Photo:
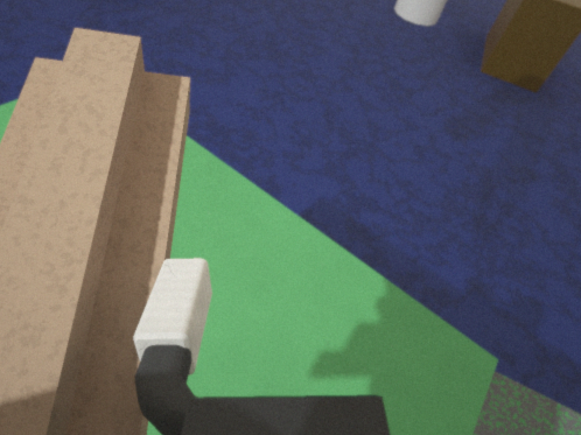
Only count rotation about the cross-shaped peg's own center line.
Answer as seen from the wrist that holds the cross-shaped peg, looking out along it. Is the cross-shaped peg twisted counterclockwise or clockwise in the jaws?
Clockwise
